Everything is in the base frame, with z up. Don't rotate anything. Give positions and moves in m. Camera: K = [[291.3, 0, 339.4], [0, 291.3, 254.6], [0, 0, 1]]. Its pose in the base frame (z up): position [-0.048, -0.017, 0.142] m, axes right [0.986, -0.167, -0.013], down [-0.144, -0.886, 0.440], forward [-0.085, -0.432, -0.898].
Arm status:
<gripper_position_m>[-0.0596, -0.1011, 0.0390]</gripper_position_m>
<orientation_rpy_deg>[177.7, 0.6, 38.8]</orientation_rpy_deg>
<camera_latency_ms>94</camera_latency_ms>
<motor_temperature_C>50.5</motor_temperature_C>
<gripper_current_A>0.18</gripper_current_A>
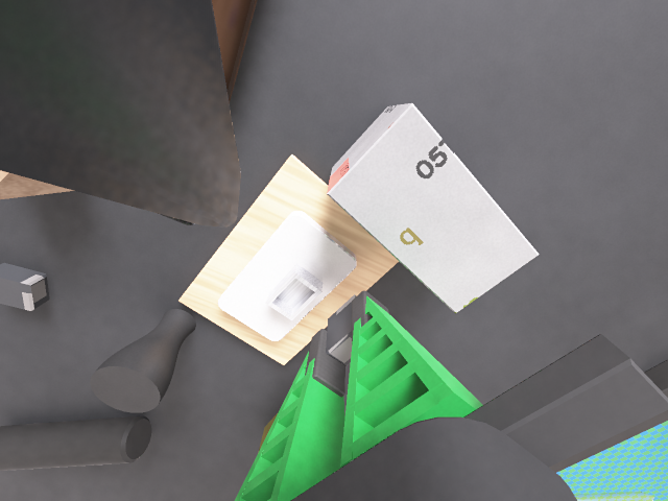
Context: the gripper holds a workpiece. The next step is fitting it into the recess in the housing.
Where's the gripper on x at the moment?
-0.0596 m
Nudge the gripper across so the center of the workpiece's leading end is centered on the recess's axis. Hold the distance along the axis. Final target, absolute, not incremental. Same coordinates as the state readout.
[-0.0873, -0.0946, 0.0390]
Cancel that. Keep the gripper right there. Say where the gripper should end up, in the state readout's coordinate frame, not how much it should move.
[-0.0596, -0.1011, 0.0390]
